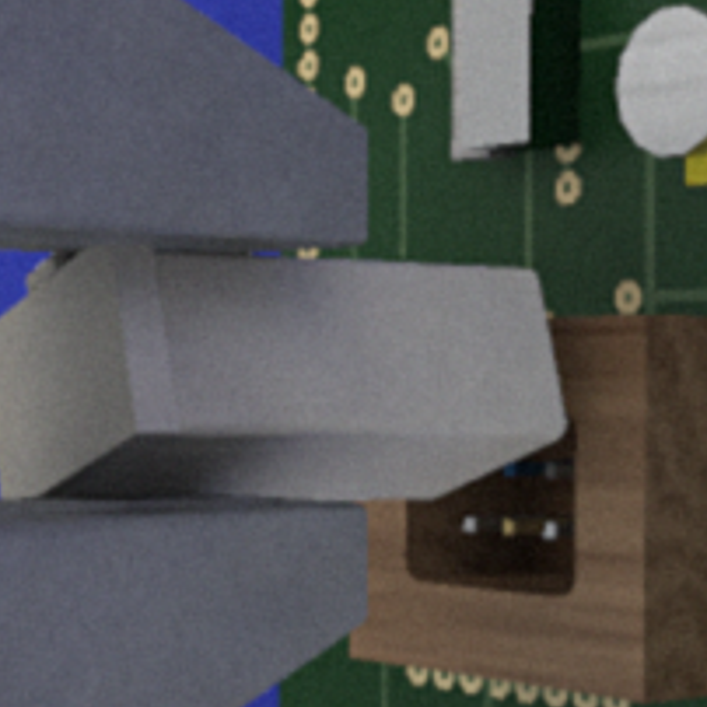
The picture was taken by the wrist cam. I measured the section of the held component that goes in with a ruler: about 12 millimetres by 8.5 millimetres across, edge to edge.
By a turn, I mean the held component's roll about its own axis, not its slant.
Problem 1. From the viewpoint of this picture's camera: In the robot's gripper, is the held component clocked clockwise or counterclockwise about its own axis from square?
counterclockwise
